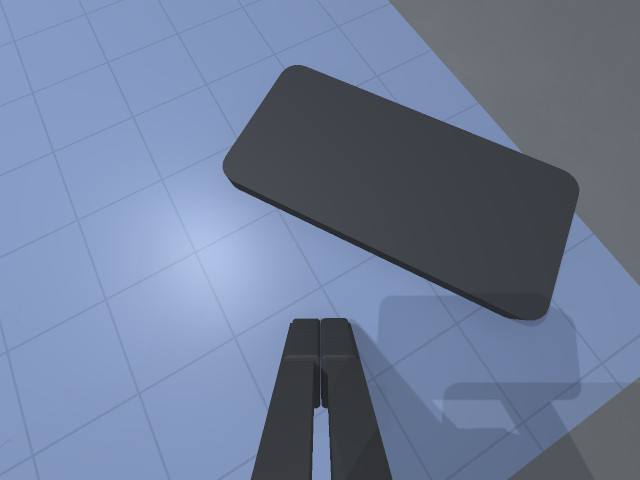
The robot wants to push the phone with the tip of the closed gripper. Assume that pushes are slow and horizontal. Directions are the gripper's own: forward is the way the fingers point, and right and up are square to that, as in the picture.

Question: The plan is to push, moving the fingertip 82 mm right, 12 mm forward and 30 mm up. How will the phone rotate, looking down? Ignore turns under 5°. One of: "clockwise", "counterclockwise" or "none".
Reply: counterclockwise
